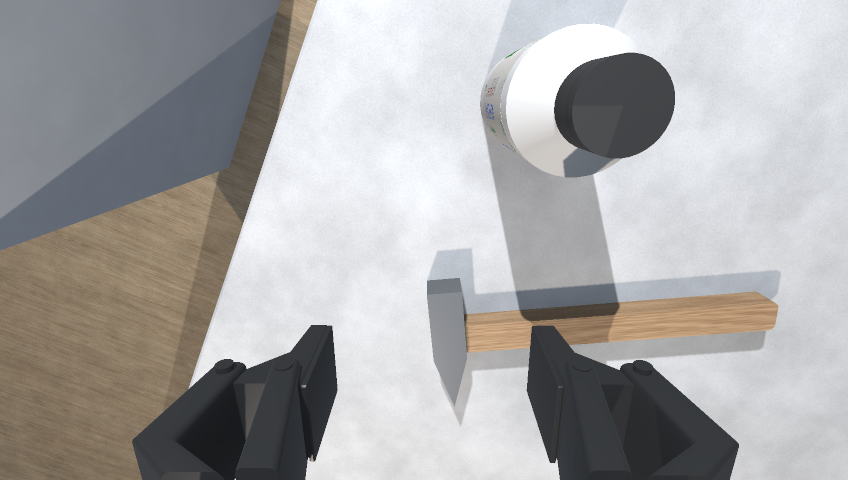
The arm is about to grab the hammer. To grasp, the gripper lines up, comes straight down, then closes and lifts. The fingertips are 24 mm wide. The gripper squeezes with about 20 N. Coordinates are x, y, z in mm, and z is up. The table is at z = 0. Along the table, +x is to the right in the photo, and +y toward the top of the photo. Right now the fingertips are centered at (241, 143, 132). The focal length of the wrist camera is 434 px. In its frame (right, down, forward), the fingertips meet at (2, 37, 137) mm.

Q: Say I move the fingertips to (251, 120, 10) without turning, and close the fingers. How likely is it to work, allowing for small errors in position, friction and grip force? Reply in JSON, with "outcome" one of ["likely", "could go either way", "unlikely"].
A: {"outcome": "likely"}

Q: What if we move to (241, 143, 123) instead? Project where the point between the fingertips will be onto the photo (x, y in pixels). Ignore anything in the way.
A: (431, 343)

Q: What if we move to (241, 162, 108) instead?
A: (431, 273)

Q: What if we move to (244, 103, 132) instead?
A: (437, 459)

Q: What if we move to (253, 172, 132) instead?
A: (470, 275)

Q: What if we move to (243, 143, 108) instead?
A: (436, 320)

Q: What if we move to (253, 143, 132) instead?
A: (469, 358)

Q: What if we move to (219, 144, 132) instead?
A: (362, 355)
